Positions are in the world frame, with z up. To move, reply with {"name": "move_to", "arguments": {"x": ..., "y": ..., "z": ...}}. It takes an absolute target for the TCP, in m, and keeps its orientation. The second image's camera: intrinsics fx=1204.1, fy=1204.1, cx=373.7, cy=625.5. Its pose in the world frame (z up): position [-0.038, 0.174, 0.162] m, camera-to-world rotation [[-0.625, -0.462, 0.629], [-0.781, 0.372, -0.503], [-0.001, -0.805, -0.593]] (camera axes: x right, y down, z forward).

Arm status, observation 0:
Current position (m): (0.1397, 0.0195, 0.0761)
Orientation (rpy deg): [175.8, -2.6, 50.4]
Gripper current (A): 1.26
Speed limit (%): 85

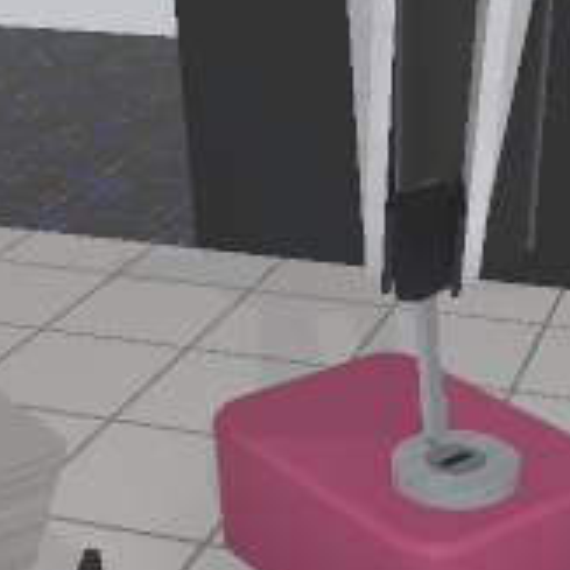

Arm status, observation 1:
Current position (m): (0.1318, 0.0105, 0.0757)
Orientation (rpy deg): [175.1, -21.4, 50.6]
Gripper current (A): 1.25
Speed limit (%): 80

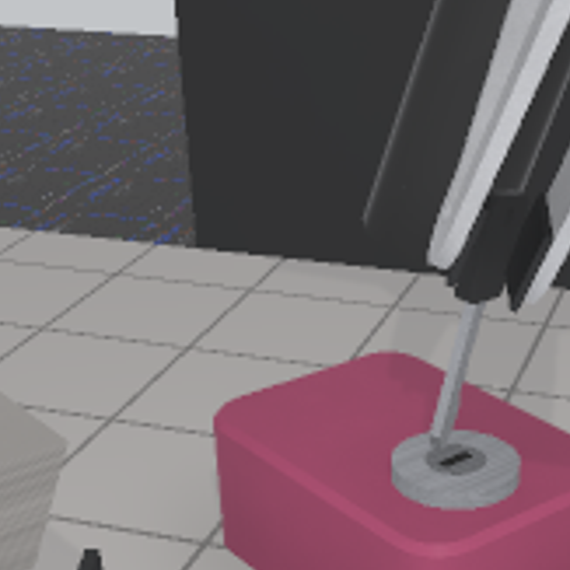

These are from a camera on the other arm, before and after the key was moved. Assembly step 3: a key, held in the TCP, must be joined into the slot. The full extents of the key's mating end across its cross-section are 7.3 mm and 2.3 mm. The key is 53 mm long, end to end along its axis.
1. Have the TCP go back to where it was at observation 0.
{"name": "move_to", "arguments": {"x": 0.1397, "y": 0.0195, "z": 0.0761}}
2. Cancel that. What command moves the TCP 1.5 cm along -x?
{"name": "move_to", "arguments": {"x": 0.1168, "y": 0.0105, "z": 0.0757}}
